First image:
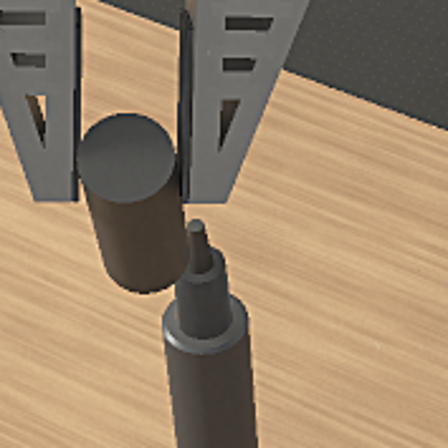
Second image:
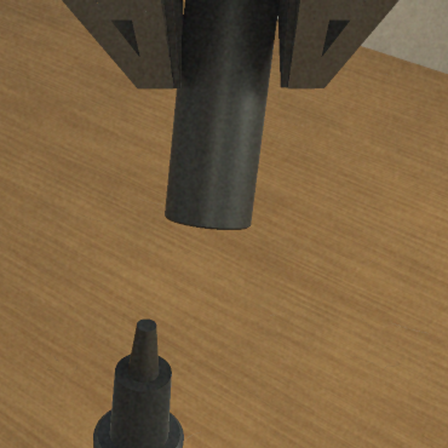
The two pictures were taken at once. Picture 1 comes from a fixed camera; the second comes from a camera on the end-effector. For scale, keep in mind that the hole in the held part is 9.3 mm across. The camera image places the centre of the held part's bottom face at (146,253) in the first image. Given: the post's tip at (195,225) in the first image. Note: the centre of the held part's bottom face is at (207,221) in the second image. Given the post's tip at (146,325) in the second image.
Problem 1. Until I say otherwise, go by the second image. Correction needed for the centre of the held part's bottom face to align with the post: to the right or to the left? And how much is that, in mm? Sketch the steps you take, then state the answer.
Leading end at (207,221), post at (146,325)
Gap along the axis ≈ 8.3 mm
Pushed straight on, it lands at (201,272)
Its miss has a component of 49.3 px to the right
Scale that way ≈ 7.59 px/mm
Offset = 49.3 / 7.59 = 6.5 mm
Answer: Left, 6.5 mm

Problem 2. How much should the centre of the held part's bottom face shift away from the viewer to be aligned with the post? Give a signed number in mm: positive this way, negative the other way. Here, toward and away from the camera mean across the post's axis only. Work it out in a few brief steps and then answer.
The second image: leading end at (207,221), post at (146,325)
The first image: leading end at (146,253), post at (195,225)
Let g be the gap along the axis, d the offset away from the second image's camera, and s the offset to the right in the second image
s ≈ 6.5 mm
In the second image it looks 14.1 mm out along the axis: 0.76 g + 0.64 d - 0.03 s = 14.1
In the first image it looks -3.2 mm out along the axis: 0.69 g - 0.72 d + 0.02 s = -3.2
Solving: g = 8.3 mm, d = 12.5 mm
Answer: -12.5

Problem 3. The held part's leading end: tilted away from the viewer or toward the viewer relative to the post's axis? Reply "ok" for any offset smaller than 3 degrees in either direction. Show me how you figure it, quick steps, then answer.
If it were straight, the held part would be seen about 59° from end-on
It's seen about 81° from end-on
Its upper end leans 81 - 59 = 22° away from the viewer, so its leading end points toward the viewer
Answer: Toward
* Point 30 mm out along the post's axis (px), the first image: (179,65)
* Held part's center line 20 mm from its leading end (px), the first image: (134,196)
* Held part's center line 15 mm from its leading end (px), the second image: (220,105)
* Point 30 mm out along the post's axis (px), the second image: (162,94)
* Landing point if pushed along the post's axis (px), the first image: (151,295)

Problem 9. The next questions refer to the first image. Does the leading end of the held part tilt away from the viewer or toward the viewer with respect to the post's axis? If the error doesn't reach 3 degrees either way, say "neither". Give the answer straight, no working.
Away

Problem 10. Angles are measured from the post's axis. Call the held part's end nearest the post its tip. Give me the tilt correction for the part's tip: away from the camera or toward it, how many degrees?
Toward the camera, 22°
